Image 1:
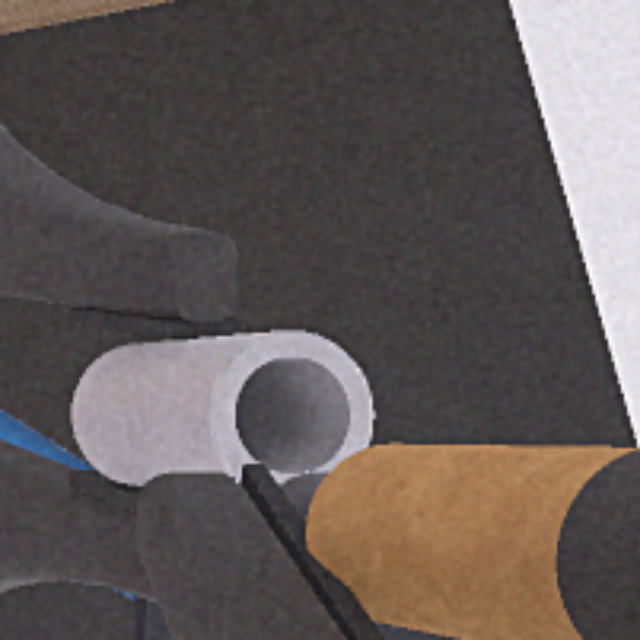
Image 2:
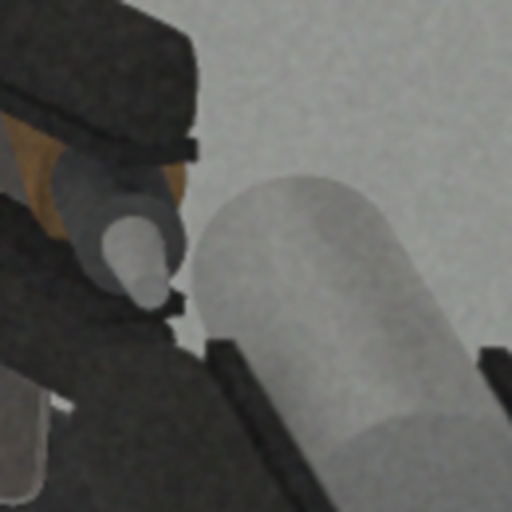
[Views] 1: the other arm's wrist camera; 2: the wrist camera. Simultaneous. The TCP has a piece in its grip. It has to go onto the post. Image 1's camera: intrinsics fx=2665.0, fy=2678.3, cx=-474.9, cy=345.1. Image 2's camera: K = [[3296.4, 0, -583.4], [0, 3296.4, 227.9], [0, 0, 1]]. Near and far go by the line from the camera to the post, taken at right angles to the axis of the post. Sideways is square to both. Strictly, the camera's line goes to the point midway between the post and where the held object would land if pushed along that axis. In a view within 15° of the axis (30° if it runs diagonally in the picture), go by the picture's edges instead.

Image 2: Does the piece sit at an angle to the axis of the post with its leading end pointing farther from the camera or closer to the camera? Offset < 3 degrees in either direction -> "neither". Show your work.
If it were straight, the piece would be seen about 21° from end-on
It's seen about 22° from end-on
Its back end leans 22 - 21 = 1° farther from the camera, so its leading end points closer to the camera
Answer: neither
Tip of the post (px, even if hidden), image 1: (270, 520)
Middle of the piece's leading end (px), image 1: (292, 415)
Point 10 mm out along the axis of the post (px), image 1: (225, 515)
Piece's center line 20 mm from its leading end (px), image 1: (202, 414)
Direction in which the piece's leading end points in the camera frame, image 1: [0.06, -0.02, -1.00]
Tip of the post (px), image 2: (150, 290)
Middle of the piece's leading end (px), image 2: (294, 271)
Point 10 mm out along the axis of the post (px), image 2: (172, 347)
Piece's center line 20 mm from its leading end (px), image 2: (360, 401)
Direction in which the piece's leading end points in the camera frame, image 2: [0.08, -0.33, 0.94]
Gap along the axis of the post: 6.3 mm
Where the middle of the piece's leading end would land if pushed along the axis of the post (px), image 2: (276, 237)
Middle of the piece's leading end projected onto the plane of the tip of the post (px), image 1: (322, 414)
